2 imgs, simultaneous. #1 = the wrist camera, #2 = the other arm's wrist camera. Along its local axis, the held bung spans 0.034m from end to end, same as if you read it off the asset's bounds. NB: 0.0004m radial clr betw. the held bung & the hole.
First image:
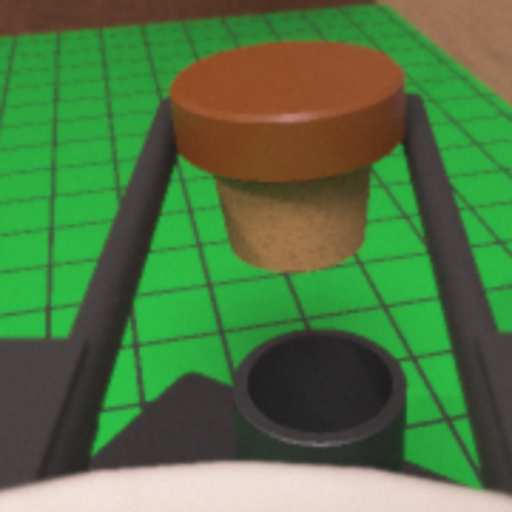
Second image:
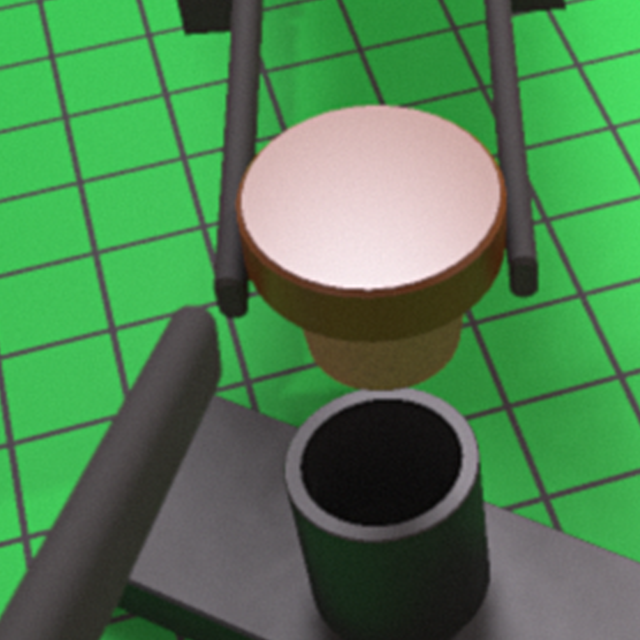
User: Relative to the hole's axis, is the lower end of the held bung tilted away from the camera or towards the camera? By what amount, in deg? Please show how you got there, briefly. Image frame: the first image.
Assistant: If it were straight, the held bung would be seen about 59° from end-on
It's seen about 61° from end-on
Its rear end leans 61 - 59 = 2° away from the camera, so its lower end points towards the camera
=> Towards, 2°

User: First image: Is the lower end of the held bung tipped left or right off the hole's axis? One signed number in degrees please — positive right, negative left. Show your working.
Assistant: Lower end at (297, 236)
30 mm back along its center line: (287, 93)
If it were straight, that would be at (294, 95)
The difference has a component of 6.6 px left
At about 5.44 px/mm, that's 6.6 / 5.44 = 1.2 mm
Its rear end leans asin(1.2 / 30) = 2° that way, so its lower end points right
=> +2
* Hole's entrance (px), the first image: (319, 380)
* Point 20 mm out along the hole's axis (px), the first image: (318, 303)
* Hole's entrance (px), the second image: (381, 460)
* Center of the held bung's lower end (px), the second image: (383, 331)
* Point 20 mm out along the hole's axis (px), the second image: (370, 393)
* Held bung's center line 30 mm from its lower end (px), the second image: (372, 210)
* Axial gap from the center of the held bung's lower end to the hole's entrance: 36.2 mm
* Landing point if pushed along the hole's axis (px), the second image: (403, 458)
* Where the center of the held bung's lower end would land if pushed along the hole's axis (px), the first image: (300, 380)

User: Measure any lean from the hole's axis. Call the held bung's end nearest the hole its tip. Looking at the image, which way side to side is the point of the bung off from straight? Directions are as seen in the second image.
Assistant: Left

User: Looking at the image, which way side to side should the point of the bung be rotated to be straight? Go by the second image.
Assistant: Right

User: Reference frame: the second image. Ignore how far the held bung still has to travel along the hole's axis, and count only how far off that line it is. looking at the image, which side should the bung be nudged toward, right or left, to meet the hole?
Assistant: left

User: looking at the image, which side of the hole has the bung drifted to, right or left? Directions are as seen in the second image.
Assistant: right
